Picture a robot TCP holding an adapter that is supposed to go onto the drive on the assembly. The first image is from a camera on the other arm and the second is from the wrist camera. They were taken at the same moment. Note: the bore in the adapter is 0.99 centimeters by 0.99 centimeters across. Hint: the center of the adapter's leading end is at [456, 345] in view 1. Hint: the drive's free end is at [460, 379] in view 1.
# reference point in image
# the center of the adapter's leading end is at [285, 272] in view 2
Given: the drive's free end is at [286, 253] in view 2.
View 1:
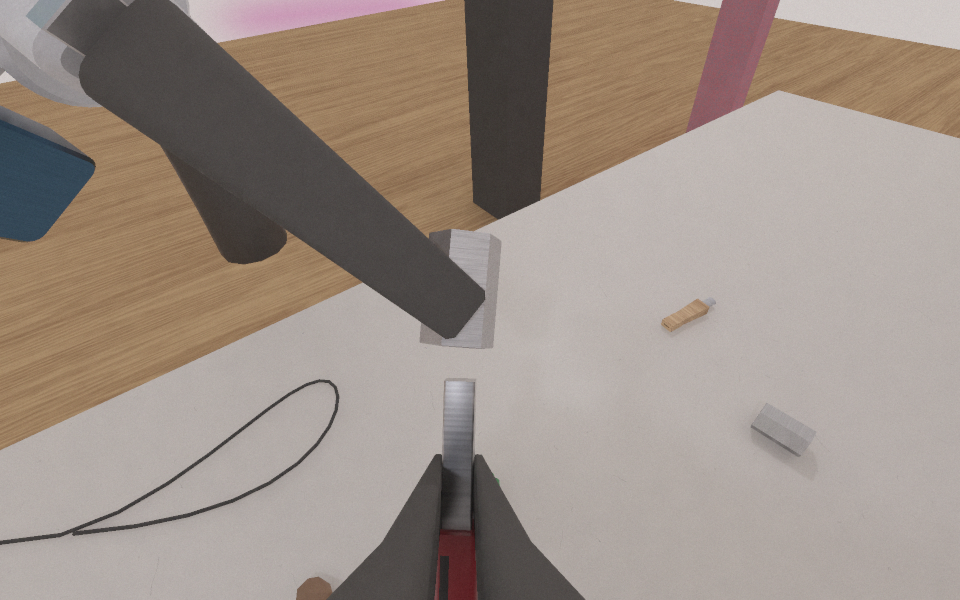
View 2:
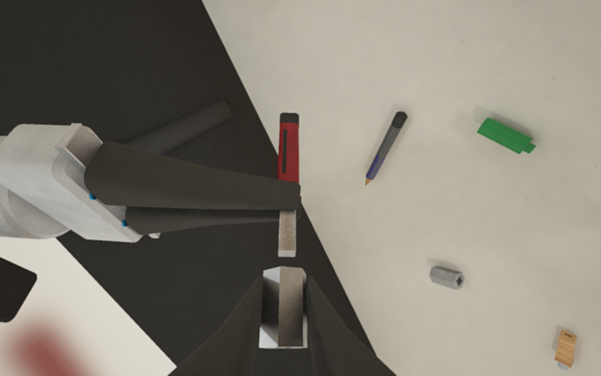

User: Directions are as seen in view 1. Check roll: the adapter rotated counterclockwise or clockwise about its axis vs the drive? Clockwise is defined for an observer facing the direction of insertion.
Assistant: counterclockwise

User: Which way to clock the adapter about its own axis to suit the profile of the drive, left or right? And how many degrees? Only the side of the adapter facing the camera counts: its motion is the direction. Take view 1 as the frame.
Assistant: left, 13 deg

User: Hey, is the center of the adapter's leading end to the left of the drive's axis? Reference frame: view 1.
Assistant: yes

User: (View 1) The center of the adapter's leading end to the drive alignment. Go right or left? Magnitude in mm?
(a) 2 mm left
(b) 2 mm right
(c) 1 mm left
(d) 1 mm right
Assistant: b

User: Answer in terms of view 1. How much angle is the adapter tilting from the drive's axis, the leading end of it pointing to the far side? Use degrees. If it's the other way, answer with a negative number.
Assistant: 0

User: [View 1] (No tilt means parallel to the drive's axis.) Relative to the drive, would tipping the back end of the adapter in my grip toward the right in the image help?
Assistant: No

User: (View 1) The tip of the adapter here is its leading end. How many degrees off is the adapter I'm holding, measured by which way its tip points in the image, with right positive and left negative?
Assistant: -3°

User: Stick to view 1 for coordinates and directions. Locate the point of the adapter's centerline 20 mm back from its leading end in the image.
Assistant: [462, 282]

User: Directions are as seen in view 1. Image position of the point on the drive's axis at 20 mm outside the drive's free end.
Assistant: [462, 315]

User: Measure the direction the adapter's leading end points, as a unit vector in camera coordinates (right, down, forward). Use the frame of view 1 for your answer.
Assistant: [-0.08, 0.99, -0.07]

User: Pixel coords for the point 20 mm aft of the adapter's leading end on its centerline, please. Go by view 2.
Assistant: [284, 313]

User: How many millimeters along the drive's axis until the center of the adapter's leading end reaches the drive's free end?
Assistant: 11 mm

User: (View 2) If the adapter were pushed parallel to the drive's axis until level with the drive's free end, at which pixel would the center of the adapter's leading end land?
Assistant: [285, 252]

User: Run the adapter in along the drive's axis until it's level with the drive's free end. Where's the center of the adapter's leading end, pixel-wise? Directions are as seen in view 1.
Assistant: [455, 379]
